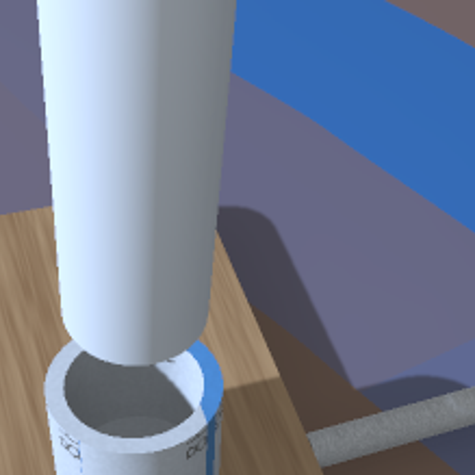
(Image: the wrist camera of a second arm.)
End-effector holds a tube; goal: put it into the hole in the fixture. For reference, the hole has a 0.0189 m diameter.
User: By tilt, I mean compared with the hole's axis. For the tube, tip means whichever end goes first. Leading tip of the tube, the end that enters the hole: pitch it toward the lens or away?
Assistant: Toward the lens
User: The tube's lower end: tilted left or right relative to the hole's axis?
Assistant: Left
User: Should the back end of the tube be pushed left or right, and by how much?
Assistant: Left, 2°
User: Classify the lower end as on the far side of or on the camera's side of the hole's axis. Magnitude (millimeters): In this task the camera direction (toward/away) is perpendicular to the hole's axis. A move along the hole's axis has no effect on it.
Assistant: 2.3 mm to the far side
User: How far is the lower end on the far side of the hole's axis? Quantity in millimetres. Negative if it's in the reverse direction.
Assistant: 2.3
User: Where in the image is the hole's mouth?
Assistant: (133, 384)
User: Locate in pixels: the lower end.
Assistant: (135, 307)
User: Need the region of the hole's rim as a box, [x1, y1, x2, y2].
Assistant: [63, 334, 203, 437]
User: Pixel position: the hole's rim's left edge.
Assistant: (63, 387)
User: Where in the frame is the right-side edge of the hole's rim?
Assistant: (203, 381)
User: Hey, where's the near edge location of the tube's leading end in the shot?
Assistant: (137, 365)
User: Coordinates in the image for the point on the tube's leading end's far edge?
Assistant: (132, 253)
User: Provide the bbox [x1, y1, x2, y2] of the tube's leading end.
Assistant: [61, 253, 207, 365]
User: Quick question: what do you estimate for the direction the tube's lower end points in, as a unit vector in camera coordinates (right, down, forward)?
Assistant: [-0.03, 0.51, 0.86]
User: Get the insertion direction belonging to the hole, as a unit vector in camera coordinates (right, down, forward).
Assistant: [0.01, 0.58, 0.81]
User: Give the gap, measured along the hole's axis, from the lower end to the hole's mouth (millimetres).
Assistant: 11.7
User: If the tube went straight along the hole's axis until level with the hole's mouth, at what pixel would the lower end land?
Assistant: (138, 371)
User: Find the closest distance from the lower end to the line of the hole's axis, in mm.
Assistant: 2.4
